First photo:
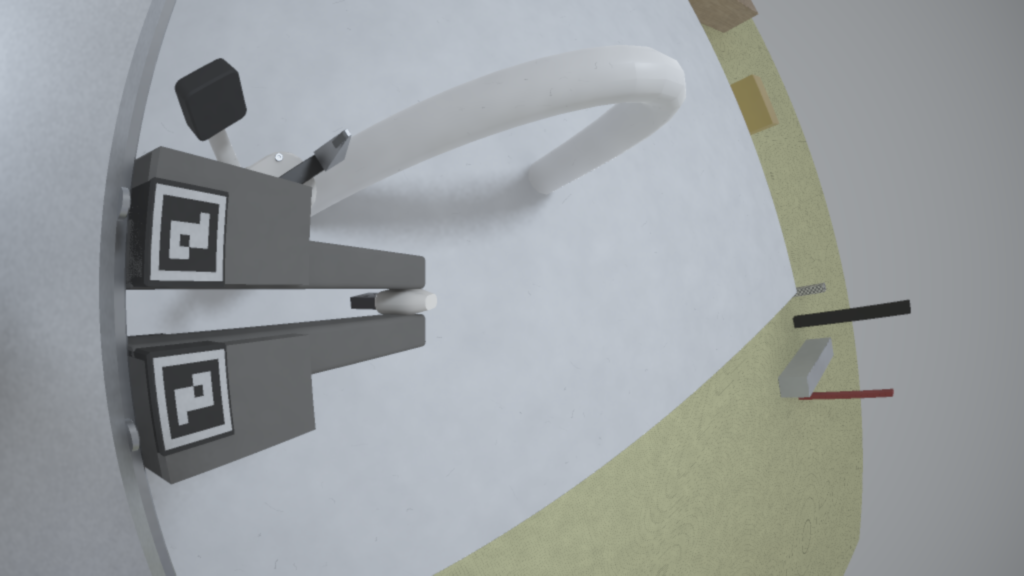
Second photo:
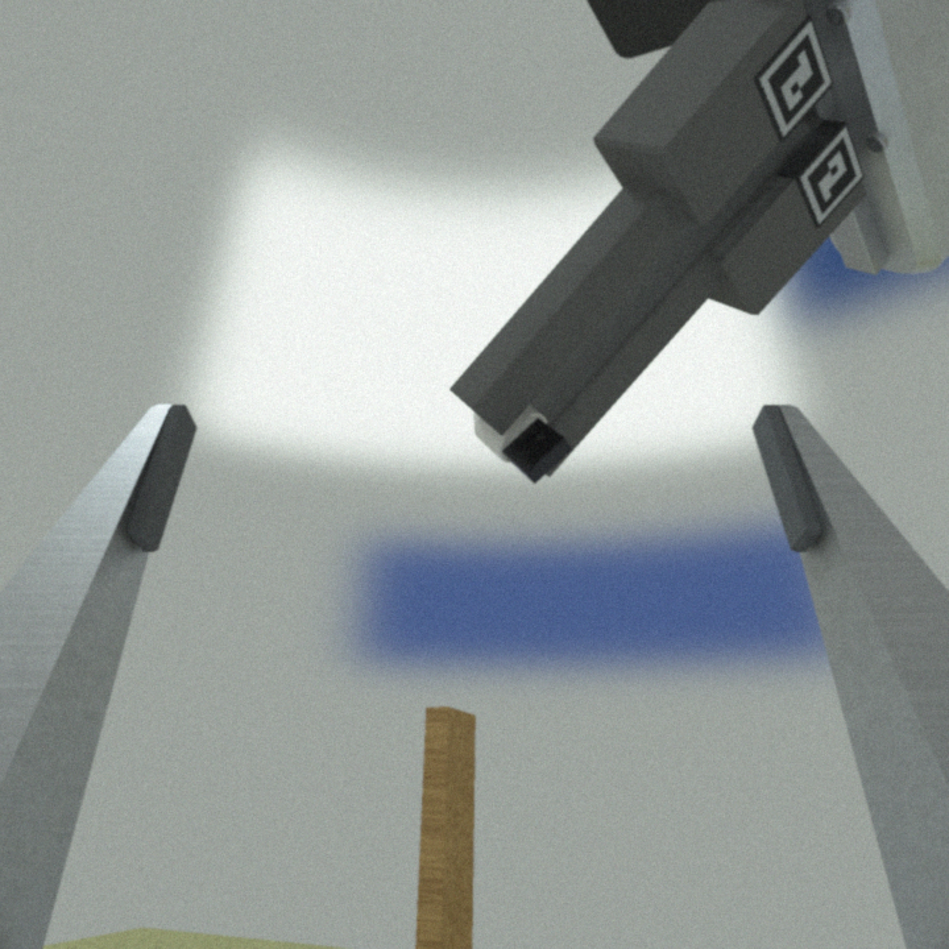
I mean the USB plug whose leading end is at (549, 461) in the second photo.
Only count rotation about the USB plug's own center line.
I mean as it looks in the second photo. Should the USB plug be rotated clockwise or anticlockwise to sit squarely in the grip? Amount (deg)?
Anticlockwise, 8 degrees
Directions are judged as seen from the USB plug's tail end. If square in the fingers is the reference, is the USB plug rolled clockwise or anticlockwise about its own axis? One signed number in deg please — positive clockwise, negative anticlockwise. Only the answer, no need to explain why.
-8
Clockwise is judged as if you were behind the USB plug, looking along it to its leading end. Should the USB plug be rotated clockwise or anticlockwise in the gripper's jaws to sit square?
Clockwise
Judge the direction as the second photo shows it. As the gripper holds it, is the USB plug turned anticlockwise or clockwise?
Clockwise
